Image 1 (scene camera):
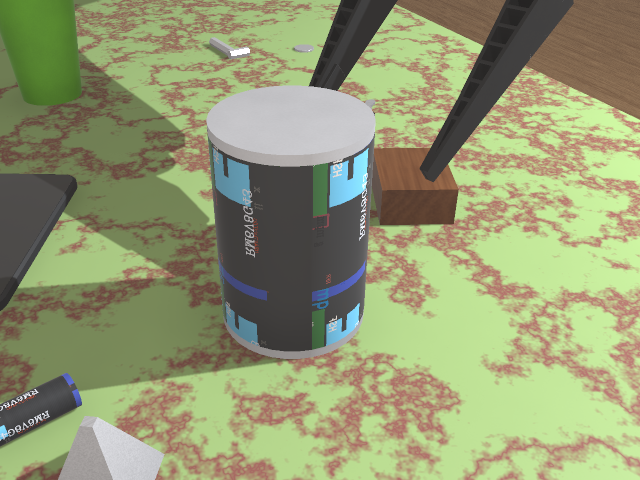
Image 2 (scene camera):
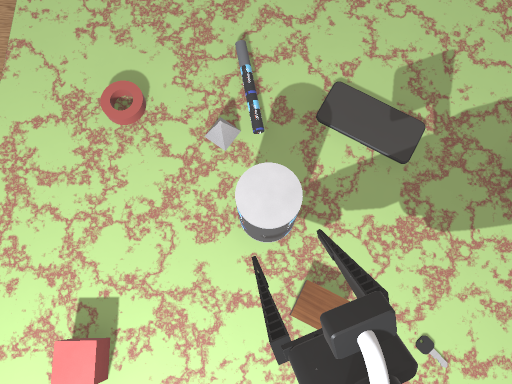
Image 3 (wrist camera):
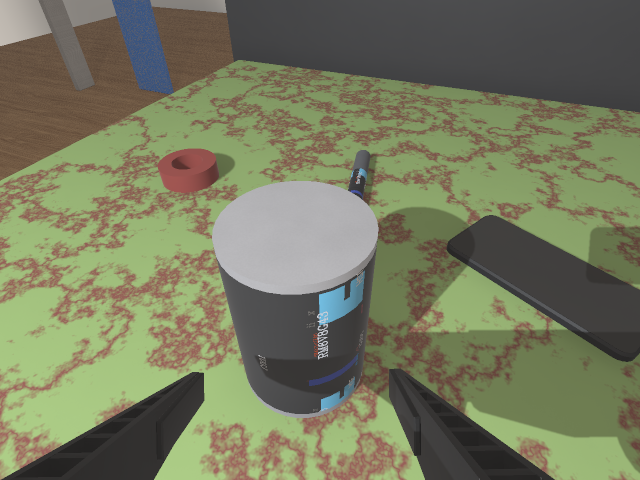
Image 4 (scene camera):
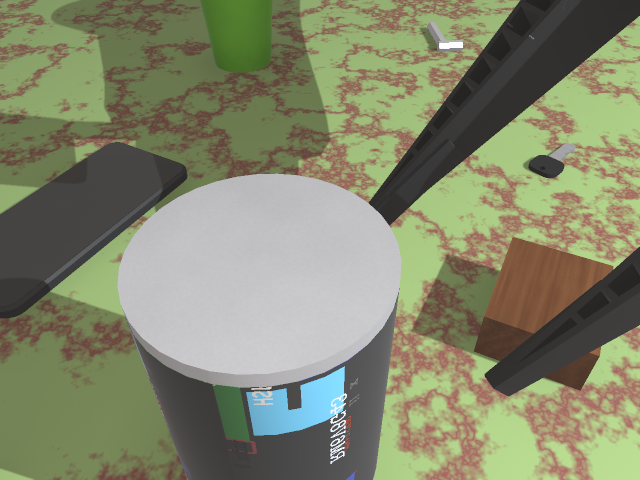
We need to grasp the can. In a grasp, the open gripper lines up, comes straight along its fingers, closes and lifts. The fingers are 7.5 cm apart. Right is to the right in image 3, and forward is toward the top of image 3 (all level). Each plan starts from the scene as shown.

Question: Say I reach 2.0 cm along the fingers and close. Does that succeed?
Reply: No

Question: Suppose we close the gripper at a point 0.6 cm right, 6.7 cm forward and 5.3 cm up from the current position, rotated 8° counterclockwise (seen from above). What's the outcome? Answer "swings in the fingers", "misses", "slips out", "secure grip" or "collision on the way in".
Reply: misses

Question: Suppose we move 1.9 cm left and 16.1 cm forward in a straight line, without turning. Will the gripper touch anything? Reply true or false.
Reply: true

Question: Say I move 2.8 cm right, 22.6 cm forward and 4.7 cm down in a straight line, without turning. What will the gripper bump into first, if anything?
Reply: The can
